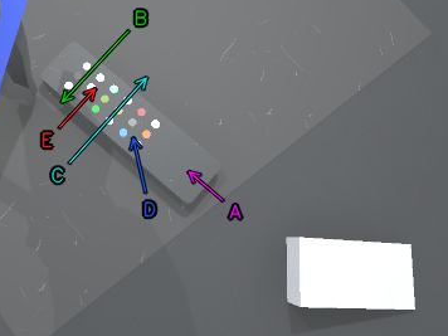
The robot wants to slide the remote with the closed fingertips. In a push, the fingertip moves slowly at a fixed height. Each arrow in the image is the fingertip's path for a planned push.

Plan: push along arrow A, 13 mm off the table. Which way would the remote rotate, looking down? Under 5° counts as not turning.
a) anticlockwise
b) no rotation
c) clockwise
b
